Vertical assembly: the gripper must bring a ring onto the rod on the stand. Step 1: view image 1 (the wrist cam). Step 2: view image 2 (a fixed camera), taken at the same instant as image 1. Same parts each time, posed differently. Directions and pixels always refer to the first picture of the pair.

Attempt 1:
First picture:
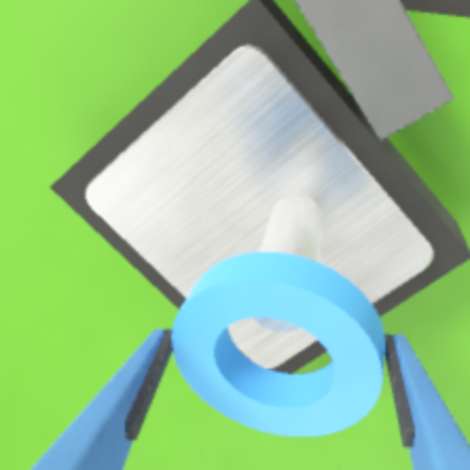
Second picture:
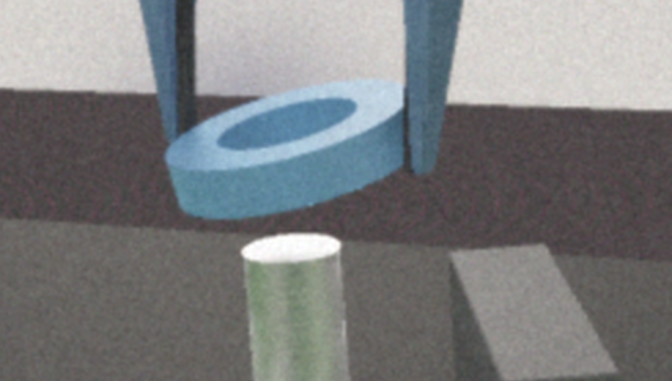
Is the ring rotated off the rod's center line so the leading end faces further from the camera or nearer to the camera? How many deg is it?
Nearer, 9°

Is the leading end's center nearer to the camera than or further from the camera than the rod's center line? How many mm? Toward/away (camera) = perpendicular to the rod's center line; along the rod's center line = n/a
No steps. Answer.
Nearer, 2.5 mm

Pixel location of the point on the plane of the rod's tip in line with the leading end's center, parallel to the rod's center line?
[289, 297]

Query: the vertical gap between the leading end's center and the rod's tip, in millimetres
16.3 mm

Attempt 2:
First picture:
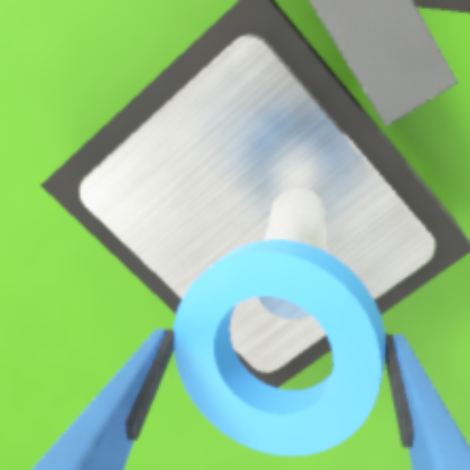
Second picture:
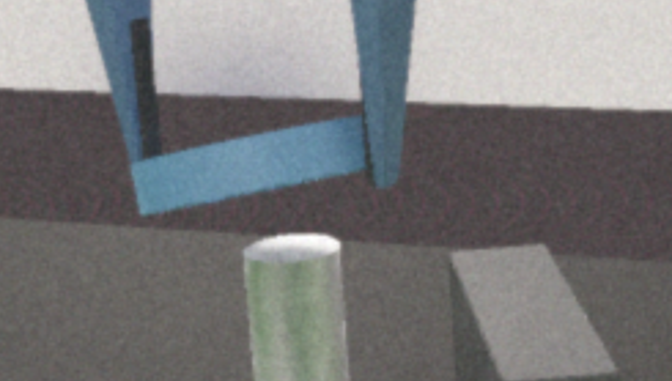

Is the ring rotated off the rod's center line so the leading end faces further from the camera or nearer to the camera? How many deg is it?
Further, 7°

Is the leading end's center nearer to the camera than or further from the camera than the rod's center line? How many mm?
Further, 6.2 mm

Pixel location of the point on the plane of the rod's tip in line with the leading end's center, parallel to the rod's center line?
[287, 307]

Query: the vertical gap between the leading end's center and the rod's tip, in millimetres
14.1 mm
